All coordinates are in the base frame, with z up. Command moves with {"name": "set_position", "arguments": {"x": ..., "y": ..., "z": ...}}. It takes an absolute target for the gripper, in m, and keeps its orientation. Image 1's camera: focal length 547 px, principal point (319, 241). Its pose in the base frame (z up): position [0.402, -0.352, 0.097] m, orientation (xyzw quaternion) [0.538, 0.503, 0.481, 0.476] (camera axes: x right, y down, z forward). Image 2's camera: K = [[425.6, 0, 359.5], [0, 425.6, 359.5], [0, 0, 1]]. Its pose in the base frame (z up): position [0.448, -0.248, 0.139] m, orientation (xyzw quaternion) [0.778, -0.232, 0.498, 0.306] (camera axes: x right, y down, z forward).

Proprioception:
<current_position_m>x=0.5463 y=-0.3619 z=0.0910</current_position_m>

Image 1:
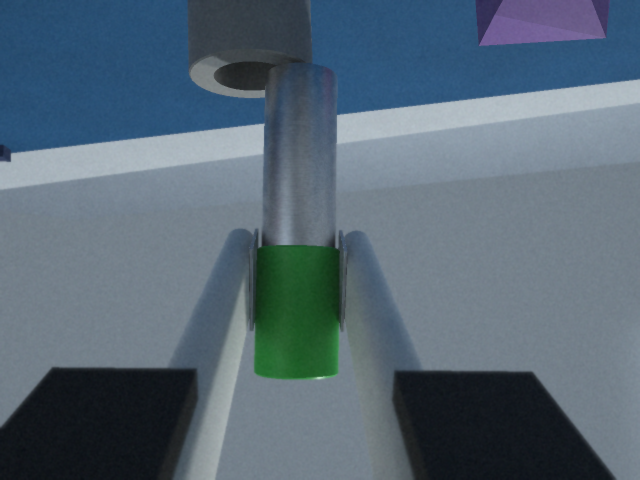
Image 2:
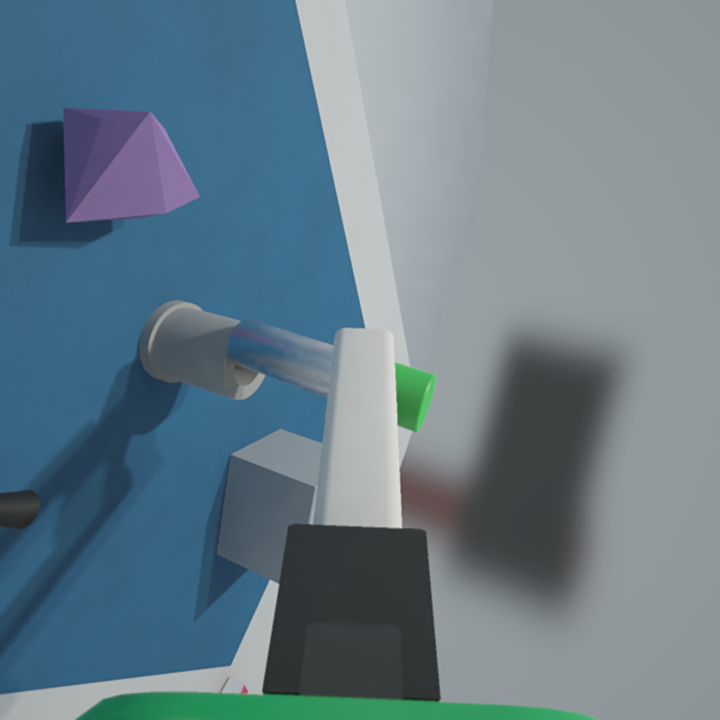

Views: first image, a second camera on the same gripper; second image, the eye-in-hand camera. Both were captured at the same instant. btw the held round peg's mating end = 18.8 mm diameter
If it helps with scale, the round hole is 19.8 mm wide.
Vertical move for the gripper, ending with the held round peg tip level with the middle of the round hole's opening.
{"name": "set_position", "arguments": {"x": 0.5463, "y": -0.3619, "z": 0.0898}}

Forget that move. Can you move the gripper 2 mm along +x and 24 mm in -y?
{"name": "set_position", "arguments": {"x": 0.5483, "y": -0.3859, "z": 0.0910}}
